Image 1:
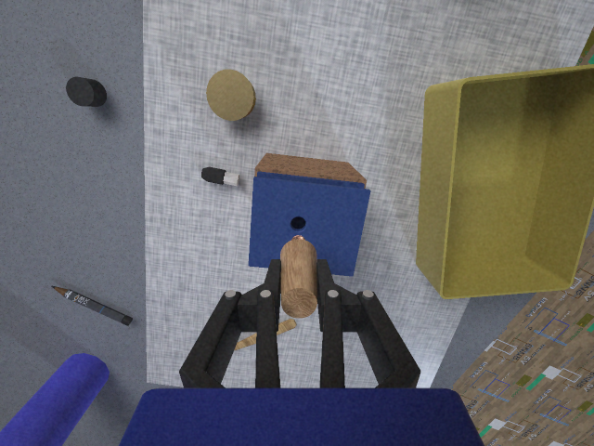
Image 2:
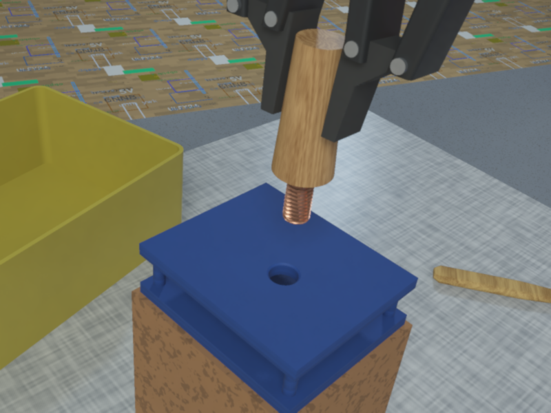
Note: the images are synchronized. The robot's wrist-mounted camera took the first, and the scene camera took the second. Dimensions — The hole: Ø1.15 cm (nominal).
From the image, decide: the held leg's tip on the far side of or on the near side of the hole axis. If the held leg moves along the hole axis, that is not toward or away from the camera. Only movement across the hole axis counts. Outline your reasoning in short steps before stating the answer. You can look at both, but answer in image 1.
Image 1: leading end at (298, 241), hole at (298, 224)
Image 2: leading end at (295, 216), hole at (283, 273)
Let g be the gap along the axis, d the offset away from image 1's camera, and s the offset to the right in image 1
s ≈ -0.1 mm
In image 1 it looks 11.5 mm out along the axis: 0.36 g + 0.93 d = 11.5
In image 2 it looks 20.7 mm out along the axis: 0.76 g + 0.56 d + 0.34 s = 20.7
Solving: g = 25.4 mm, d = 2.5 mm
Answer: far side
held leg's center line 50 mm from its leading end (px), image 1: (298, 283)
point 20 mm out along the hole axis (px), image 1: (298, 235)
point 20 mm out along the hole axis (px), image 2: (289, 232)
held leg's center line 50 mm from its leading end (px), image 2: (314, 89)
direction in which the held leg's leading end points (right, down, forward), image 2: [-0.10, 0.81, 0.58]
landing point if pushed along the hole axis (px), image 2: (287, 270)
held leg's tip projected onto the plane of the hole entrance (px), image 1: (298, 227)
